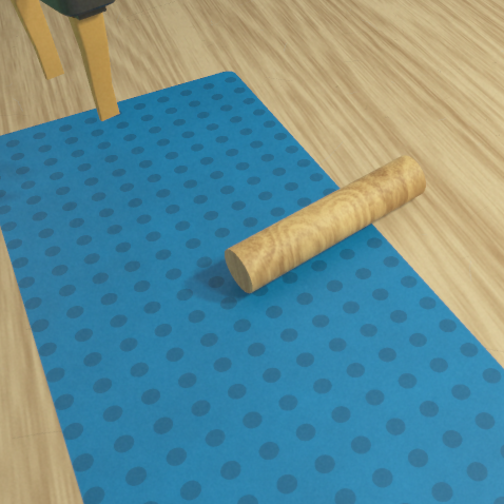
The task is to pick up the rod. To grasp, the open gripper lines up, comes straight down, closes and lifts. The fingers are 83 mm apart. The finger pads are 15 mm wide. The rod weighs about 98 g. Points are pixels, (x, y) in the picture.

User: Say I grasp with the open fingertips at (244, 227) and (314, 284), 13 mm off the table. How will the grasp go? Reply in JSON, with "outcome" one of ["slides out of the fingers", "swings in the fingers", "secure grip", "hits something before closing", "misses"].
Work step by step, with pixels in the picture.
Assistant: Way in: clear.
The fingers overlap it by 22 mm from their tips.
Width at the pads: 35 mm
Once gripped, the pads press on it head-on.
Weight: about 98 g
Center of mass: (330, 219), 50 mm horizontally from the middle of where it's gripped
The pads can hold that.
Answer: {"outcome": "secure grip"}
